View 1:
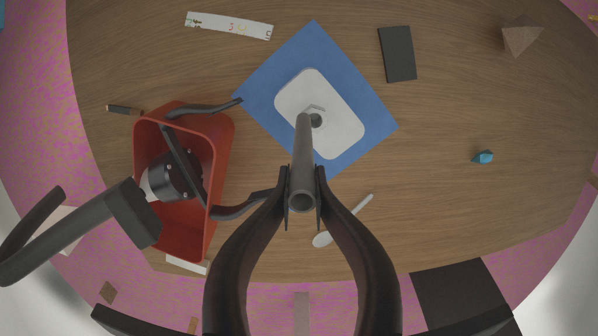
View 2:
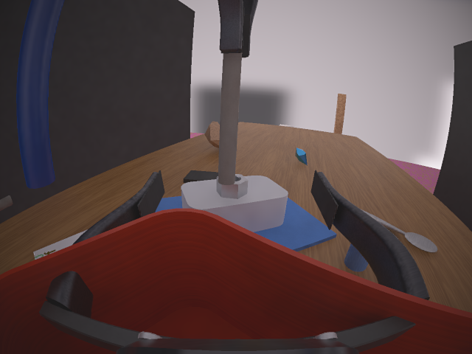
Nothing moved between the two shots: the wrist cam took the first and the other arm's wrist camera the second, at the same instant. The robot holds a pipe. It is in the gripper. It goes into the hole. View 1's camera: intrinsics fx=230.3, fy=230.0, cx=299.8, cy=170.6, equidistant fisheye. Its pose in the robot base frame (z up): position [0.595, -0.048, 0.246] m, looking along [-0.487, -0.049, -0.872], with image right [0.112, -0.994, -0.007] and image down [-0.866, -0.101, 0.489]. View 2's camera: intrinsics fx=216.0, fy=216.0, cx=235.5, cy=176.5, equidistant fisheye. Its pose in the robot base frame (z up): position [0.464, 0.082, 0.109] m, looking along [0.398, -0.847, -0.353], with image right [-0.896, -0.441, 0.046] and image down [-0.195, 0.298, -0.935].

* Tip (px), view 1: (303, 119)
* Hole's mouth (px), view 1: (314, 120)
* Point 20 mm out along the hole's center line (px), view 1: (315, 127)
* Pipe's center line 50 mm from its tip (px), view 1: (303, 140)
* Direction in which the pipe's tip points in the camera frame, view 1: [0.02, -0.50, 0.87]
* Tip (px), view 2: (226, 181)
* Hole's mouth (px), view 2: (232, 178)
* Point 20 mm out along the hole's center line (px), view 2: (233, 154)
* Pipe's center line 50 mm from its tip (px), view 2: (229, 116)
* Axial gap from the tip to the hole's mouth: 0.3 mm
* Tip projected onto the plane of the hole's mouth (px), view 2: (226, 182)
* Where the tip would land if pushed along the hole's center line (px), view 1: (303, 119)
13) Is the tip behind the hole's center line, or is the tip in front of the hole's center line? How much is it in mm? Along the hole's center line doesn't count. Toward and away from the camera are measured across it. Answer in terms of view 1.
In front, 2.1 mm
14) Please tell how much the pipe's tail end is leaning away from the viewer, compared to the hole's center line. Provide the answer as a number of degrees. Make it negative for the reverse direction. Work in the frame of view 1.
+1
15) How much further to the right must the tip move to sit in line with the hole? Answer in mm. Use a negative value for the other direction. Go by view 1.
+9.8
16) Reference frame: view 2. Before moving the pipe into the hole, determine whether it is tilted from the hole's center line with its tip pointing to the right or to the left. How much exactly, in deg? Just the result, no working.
0°
